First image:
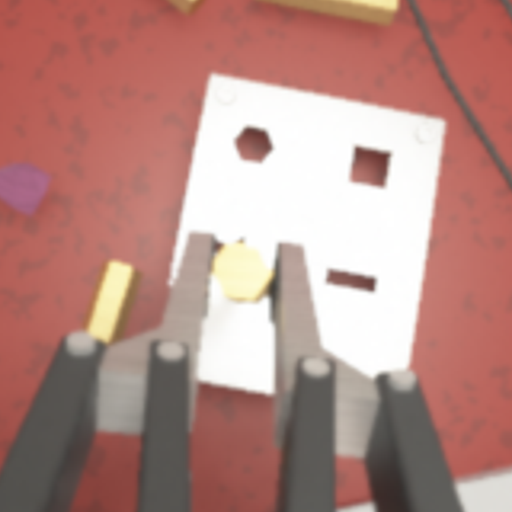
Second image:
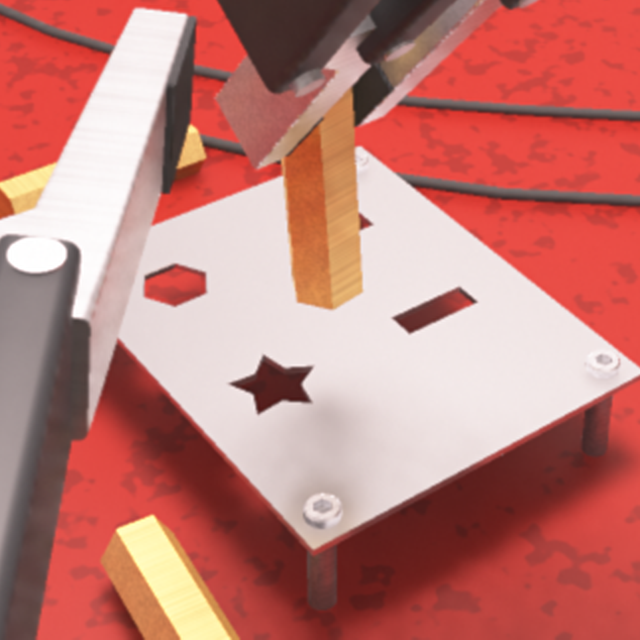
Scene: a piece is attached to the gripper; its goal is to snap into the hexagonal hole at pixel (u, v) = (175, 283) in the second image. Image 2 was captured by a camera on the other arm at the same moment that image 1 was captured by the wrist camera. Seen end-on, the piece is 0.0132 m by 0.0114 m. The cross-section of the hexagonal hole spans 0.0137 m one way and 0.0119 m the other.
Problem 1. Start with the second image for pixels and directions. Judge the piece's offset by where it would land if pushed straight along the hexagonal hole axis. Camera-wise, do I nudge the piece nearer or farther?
farther
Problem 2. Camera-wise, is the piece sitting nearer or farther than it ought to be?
nearer
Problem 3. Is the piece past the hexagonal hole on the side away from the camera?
No
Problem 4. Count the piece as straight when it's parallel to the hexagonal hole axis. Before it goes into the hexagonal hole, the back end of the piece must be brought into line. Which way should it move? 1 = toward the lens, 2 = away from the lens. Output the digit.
2
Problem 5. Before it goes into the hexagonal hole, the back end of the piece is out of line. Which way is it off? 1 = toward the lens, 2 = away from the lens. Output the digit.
1
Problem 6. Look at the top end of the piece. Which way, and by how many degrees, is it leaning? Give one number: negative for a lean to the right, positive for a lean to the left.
+3.4°
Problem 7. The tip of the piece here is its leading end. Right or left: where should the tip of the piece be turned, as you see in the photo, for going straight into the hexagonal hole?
left
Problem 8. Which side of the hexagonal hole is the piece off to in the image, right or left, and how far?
Right, 27 mm
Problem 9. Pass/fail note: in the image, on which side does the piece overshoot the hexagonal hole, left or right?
Right
